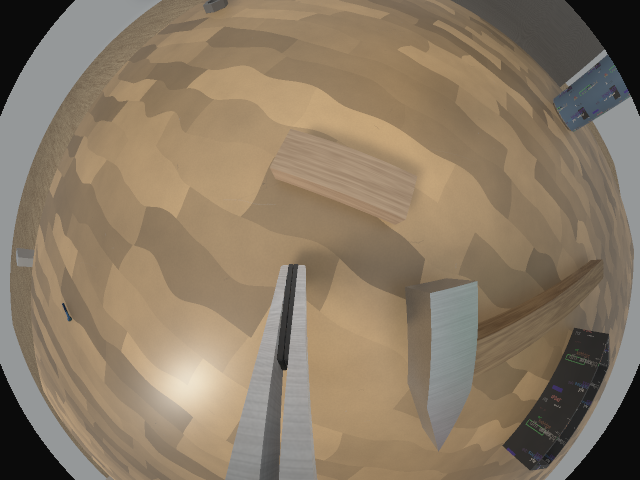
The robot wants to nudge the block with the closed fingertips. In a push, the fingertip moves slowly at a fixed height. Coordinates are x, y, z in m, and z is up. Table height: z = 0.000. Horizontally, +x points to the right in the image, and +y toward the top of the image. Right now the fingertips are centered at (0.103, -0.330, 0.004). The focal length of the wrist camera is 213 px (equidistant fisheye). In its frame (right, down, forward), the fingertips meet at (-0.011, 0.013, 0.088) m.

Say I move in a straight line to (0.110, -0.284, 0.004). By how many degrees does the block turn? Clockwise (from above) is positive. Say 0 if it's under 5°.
24

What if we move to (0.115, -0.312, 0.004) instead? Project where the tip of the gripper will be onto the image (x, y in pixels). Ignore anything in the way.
(324, 228)

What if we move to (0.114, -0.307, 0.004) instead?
(321, 216)

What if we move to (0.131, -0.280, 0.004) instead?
(359, 161)

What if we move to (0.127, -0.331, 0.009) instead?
(354, 273)
